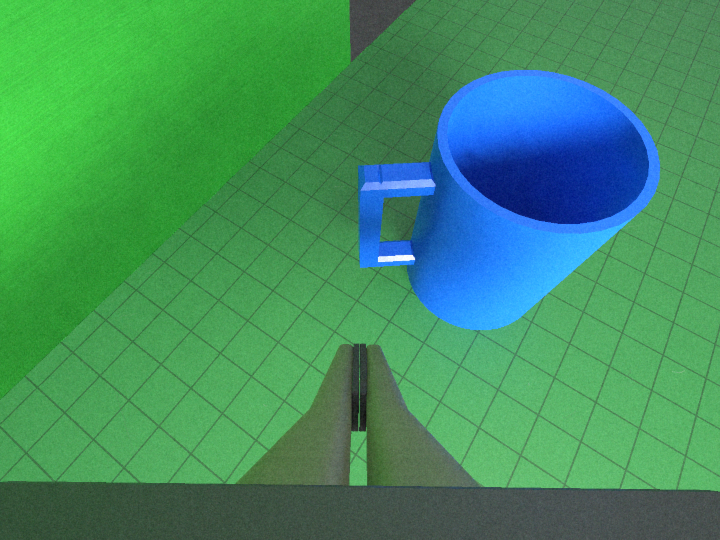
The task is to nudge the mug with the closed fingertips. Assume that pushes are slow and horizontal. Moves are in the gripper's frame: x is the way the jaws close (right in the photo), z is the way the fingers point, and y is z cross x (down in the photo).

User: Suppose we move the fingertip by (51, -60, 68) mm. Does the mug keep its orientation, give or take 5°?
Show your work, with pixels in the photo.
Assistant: The push goes from (359, 360) to (478, 155).
In the photo, it goes mostly up.
The center of mass is at (482, 227). Projected to the push's height, it's at (500, 194).
The push's line passes left of the center of mass.
Pushing up, left of the center of mass, turns it clockwise.
Answer: No

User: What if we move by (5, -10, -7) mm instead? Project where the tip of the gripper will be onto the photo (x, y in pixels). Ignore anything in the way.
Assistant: (374, 347)

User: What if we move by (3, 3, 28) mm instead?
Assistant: (368, 325)
